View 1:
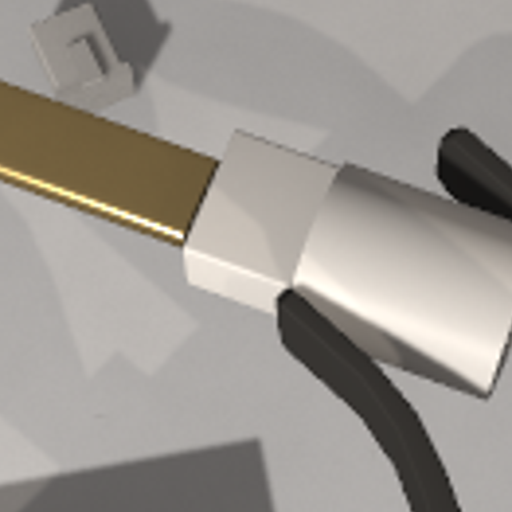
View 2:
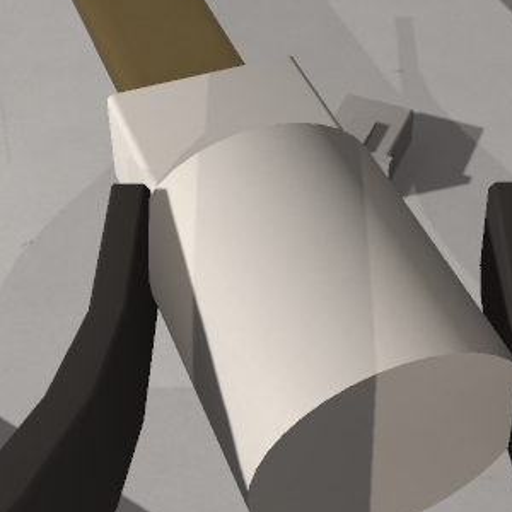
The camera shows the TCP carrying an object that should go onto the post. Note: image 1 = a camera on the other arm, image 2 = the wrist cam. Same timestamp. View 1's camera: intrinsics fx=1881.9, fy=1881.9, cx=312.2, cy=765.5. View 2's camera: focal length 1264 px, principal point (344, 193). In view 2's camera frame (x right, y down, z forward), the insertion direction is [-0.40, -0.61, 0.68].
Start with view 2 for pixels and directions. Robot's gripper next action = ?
It's lined up and straight, so push it straight on.
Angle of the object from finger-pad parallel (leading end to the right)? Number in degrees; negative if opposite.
-23
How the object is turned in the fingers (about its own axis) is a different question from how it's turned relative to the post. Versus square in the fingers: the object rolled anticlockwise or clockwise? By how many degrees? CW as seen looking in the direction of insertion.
Clockwise, 1°
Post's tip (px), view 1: (201, 204)
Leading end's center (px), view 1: (210, 206)
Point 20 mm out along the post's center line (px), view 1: (324, 249)
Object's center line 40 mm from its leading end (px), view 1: (458, 296)
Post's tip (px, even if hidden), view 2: (199, 110)
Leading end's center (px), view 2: (203, 115)
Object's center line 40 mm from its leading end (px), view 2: (349, 370)
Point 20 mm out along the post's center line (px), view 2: (262, 222)
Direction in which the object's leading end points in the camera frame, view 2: [-0.40, -0.61, 0.68]
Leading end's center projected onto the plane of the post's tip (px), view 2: (199, 107)
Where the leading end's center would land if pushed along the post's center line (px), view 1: (201, 203)
